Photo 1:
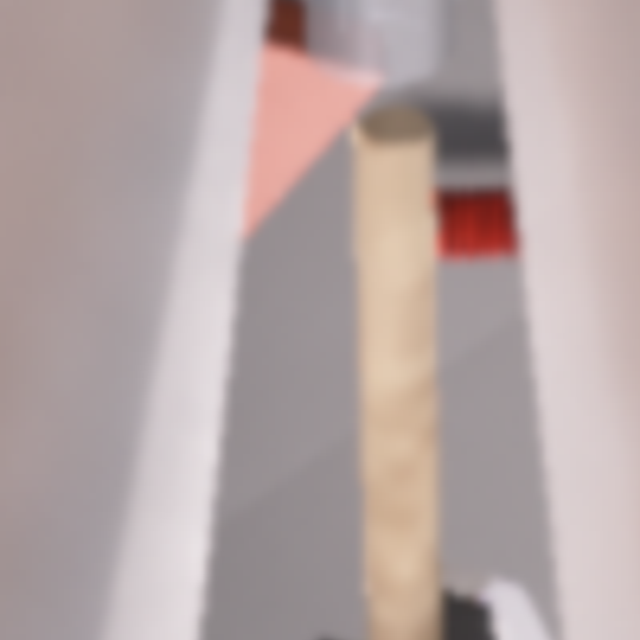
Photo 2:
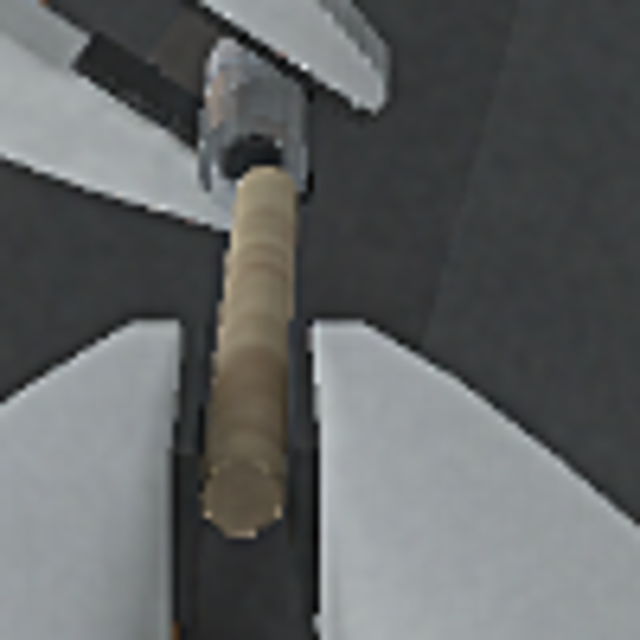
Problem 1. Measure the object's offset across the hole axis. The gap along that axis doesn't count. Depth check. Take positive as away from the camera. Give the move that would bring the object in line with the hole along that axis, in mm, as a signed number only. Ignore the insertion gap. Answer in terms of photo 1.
-0.9

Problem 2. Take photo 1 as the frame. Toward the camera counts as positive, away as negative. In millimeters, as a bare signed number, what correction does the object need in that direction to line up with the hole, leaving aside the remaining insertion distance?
0.9

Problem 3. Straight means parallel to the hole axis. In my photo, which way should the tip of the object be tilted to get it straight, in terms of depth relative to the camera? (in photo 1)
Toward the camera

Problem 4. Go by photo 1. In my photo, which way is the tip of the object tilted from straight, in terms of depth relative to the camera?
Away from the camera

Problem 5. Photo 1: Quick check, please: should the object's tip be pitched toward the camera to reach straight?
Yes

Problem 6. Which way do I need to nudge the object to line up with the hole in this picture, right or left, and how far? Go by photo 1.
Left, 0.7 mm

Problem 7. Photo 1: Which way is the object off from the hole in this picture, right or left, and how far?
Right, 0.7 mm

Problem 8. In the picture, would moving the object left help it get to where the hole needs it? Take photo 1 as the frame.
Yes
